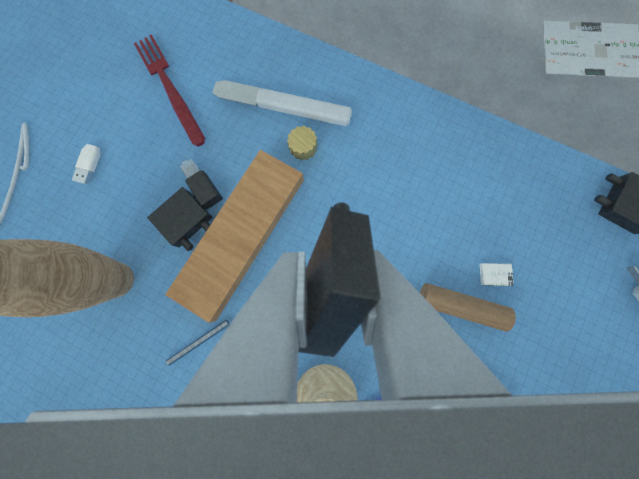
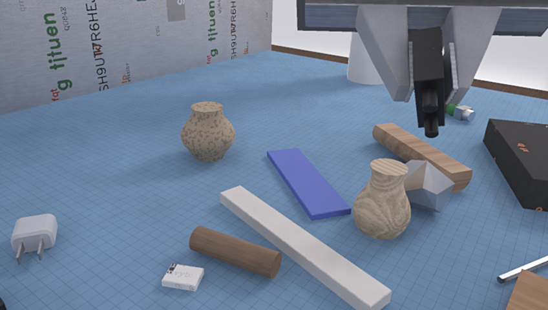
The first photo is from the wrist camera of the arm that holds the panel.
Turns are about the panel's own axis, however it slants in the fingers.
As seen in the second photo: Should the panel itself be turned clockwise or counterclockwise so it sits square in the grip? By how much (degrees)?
16.7 deg clockwise
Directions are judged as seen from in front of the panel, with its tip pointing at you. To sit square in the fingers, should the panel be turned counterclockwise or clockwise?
clockwise
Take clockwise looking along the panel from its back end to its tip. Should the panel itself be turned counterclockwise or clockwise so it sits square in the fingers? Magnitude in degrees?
16.7 deg counterclockwise
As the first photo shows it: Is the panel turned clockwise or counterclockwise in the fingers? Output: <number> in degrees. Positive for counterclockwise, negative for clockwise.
-16.7
